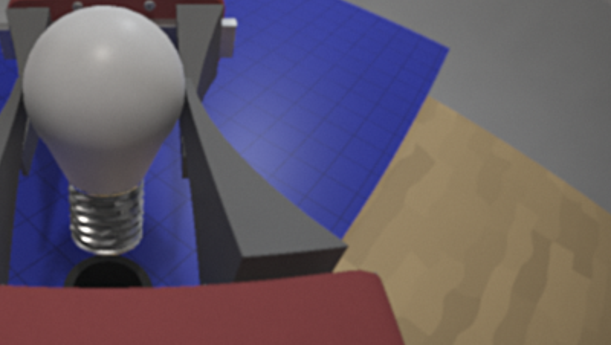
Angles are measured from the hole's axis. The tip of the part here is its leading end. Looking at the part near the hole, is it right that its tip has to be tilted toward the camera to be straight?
No
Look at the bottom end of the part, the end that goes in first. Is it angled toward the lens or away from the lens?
toward
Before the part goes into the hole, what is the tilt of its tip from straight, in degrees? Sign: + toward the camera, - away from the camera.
+17.0°
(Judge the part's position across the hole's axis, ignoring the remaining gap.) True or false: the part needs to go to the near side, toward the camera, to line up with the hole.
True
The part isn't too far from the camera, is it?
Yes, it is.
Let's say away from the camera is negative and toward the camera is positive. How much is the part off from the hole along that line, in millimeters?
-9.2 mm
